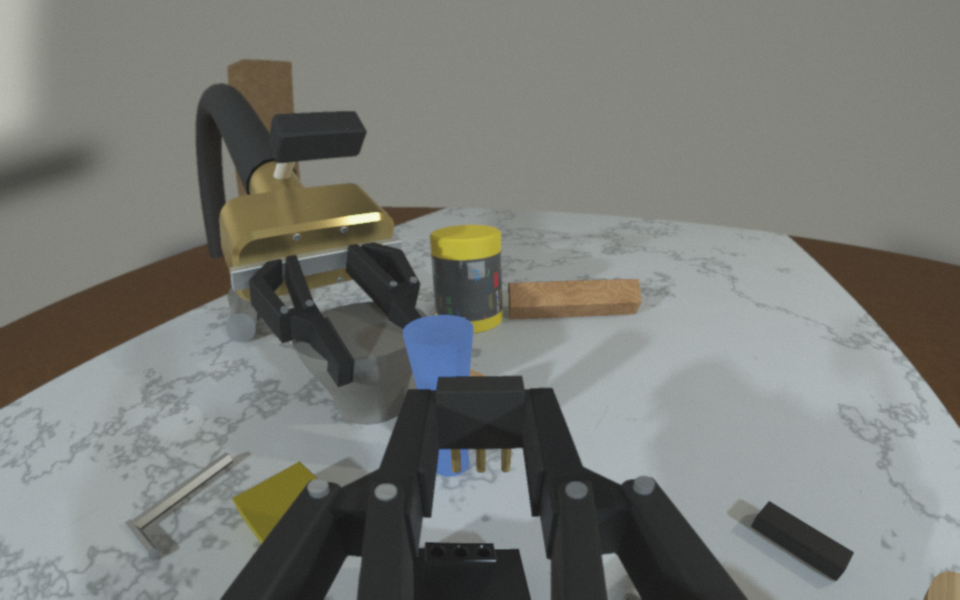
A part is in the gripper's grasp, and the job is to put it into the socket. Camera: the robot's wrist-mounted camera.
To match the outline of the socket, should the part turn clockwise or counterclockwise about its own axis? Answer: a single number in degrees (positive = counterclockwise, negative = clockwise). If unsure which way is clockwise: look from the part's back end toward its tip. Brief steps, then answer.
Across its tip, its midline runs from (452, 469) to (510, 469)
Matched to the socket, that would run from (452, 472) to (509, 467)
So it's rolled about 7° clockwise
Answer: 7

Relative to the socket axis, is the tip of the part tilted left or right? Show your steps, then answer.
Tip at (481, 469)
30 mm back along its center line: (480, 394)
If it were straight, that would be at (497, 395)
The difference has a component of 17.2 px left
At about 3.45 px/mm, that's 17.2 / 3.45 = 5.0 mm
Its back end leans asin(5.0 / 30) = 10° that way, so its tip points right
Answer: right

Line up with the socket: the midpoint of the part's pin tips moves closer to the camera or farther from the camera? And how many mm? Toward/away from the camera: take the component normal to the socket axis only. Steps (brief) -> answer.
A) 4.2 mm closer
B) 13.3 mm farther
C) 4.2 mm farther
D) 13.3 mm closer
Tip at (481, 469), socket at (460, 551)
Gap along the axis ≈ 28.7 mm
Pushed straight in, it lands at (468, 524)
Its miss has a component of 27.9 px farther from the camera
Scale that way ≈ 2.1 px/mm
Offset = 27.9 / 2.1 = 13.3 mm
Answer: D
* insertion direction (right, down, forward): [-0.15, 0.93, 0.33]
